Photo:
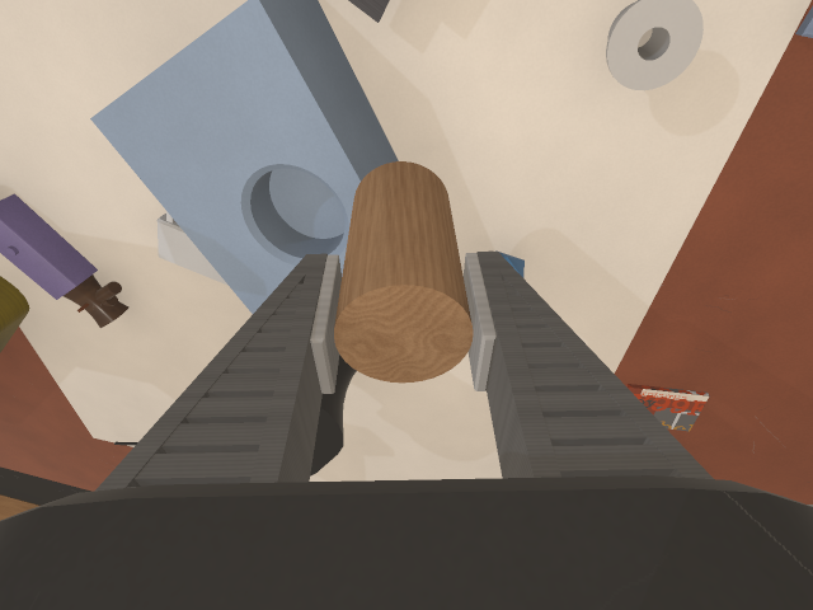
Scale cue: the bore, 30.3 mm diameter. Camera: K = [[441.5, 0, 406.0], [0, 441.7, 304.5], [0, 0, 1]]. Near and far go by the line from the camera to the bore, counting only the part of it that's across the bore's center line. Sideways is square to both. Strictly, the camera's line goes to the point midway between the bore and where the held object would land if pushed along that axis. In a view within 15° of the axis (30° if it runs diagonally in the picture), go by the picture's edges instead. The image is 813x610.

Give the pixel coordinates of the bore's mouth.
[294, 219]
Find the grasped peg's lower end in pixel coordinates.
[401, 207]
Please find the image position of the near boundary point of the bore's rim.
[316, 182]
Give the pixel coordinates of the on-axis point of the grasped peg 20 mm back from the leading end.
[402, 250]
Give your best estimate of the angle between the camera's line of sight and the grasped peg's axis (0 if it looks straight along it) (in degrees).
29.0 degrees
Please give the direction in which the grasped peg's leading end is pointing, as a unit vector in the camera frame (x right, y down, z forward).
[-0.02, -0.66, 0.75]
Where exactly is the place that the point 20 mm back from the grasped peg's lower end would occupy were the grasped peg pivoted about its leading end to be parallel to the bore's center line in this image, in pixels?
[383, 245]
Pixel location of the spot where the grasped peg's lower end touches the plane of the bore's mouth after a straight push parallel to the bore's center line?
[405, 199]
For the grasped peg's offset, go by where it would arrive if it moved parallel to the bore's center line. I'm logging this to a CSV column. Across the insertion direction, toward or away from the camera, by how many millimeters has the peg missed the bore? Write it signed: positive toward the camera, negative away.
27.6
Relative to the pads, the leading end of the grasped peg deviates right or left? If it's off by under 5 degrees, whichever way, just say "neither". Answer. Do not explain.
neither
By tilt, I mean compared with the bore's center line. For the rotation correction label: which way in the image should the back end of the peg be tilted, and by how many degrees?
Left, 11.8°
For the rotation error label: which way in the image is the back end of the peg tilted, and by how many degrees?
Right, 11.8°
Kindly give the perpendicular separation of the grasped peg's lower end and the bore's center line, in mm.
35.7 mm
